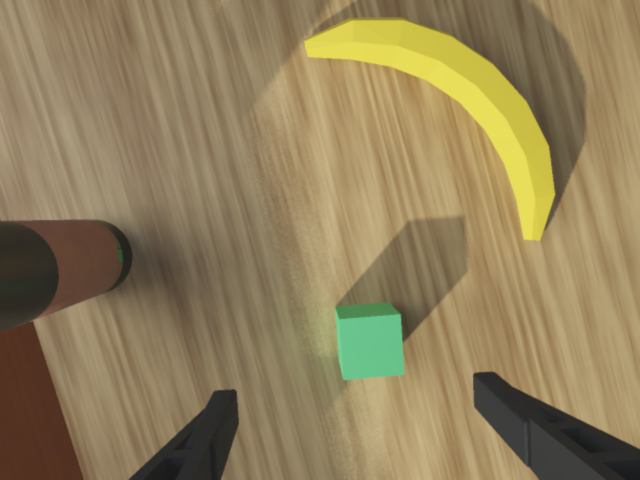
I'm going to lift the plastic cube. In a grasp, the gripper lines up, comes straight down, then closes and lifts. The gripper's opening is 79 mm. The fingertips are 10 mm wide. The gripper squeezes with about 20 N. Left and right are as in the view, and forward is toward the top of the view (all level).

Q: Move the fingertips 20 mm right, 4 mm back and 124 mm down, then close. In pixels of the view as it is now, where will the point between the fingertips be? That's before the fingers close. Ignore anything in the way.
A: (364, 321)

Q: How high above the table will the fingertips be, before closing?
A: 13 mm

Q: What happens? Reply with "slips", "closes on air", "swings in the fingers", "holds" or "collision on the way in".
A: holds
